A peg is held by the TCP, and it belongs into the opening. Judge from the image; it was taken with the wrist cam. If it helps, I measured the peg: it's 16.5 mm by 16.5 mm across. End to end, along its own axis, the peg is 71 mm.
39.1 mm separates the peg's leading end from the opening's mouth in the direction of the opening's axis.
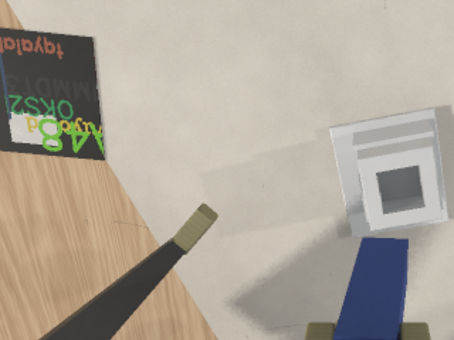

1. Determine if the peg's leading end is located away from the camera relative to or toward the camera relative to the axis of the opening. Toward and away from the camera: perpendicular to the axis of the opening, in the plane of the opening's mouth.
Away

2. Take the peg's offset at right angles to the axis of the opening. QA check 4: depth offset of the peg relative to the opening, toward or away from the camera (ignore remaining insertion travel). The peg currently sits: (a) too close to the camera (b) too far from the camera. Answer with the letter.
b

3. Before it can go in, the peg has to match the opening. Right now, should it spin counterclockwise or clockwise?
counterclockwise

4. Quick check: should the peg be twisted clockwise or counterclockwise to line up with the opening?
counterclockwise
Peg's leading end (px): [385, 259]
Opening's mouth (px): [401, 190]
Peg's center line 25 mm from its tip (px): [379, 289]
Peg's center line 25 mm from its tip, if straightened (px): [387, 288]
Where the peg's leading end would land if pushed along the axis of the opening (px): [382, 223]
